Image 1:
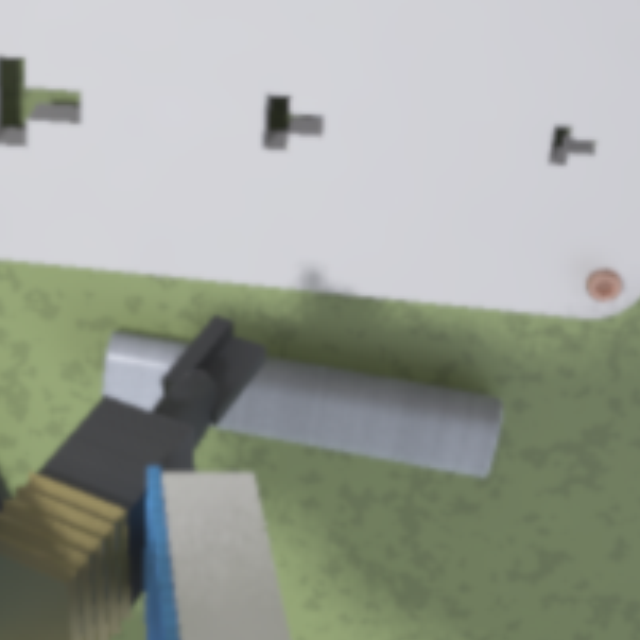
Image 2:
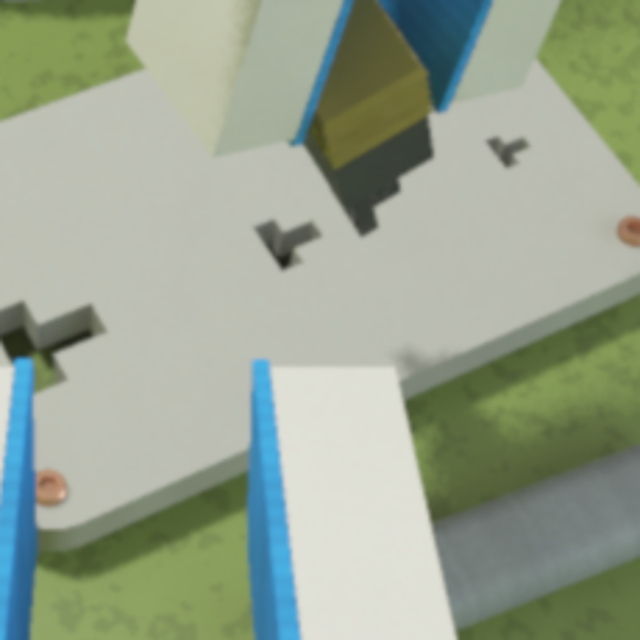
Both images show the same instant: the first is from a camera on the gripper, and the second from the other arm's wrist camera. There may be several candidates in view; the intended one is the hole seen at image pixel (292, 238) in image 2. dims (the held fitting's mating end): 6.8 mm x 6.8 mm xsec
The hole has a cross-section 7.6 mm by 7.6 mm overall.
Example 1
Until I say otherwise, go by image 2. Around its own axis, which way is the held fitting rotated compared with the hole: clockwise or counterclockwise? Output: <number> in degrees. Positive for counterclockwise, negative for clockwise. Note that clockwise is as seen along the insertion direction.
0.0
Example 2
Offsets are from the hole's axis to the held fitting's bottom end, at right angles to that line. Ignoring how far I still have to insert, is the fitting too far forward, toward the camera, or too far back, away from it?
It's too far forward.
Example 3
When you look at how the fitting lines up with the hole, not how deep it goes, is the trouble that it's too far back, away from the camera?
No
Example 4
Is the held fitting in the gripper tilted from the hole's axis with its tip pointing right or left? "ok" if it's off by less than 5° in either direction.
Right
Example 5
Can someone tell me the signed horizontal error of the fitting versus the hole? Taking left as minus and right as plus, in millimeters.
+8.3 mm
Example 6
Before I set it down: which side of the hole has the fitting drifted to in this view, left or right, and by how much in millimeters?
Right, 8.3 millimeters
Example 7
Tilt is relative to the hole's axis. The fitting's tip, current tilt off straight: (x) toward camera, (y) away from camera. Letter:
y
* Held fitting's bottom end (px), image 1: (241, 344)
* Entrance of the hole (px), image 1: (293, 124)
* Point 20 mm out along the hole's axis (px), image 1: (278, 190)
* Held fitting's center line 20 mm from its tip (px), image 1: (158, 449)
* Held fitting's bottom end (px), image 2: (371, 200)
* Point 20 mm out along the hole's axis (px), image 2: (310, 145)
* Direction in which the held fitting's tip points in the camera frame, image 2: [0.19, 0.38, 0.91]
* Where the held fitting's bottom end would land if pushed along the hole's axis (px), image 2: (338, 337)
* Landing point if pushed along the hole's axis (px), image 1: (267, 230)
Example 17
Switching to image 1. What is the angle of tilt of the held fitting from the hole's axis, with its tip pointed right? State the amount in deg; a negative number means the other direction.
+18.0
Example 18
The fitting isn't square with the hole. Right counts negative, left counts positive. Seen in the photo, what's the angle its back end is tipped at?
18.0°
